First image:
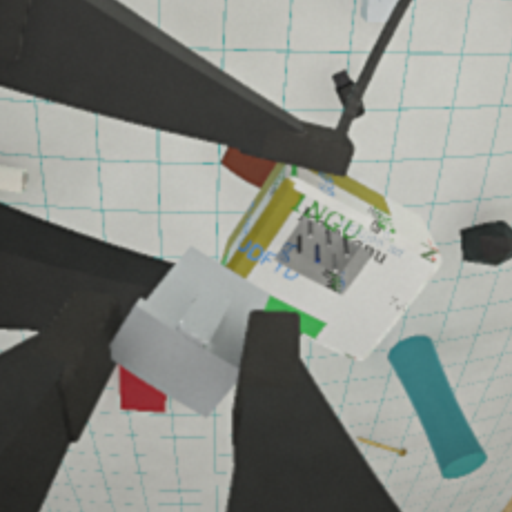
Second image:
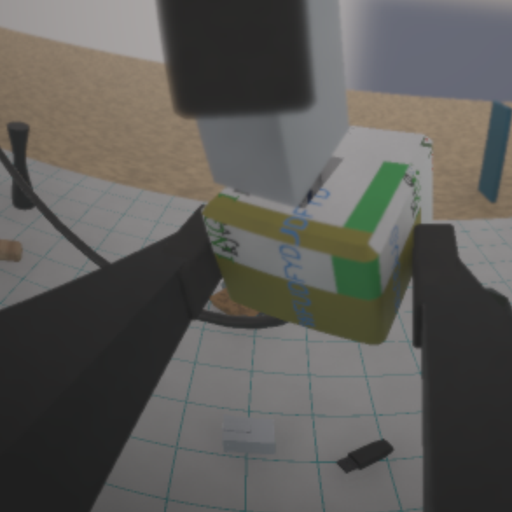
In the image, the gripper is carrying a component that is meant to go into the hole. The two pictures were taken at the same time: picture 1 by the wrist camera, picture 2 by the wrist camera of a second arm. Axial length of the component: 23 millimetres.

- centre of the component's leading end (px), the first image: [215, 291]
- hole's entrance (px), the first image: [323, 257]
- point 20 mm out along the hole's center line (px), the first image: [327, 310]
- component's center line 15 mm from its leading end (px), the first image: [189, 335]
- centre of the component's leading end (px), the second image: [285, 157]
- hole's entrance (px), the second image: [296, 175]
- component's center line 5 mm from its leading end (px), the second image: [279, 124]
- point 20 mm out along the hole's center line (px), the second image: [282, 69]
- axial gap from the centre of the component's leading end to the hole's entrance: 15.3 mm
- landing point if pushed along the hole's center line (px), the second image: [301, 247]
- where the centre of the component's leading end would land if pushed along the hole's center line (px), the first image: [226, 253]
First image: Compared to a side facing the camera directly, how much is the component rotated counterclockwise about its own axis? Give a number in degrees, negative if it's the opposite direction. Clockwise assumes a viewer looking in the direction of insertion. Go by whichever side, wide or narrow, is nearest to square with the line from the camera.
-3
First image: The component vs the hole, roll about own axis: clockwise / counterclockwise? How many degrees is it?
counterclockwise, 1 degree
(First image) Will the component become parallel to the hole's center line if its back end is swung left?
no
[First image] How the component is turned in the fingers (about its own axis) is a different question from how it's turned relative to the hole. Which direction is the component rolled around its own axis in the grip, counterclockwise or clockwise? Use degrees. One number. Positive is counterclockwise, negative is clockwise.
-29
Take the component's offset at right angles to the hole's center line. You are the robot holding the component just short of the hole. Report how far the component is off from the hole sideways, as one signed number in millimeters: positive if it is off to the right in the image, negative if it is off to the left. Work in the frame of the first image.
-18.8 mm
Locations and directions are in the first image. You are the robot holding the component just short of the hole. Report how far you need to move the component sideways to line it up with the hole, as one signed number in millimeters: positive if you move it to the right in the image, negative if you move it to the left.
+18.8 mm
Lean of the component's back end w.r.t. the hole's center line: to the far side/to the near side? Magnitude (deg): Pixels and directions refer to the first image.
near side, 1 degree
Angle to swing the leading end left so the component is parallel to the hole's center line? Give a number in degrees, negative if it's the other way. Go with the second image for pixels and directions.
2
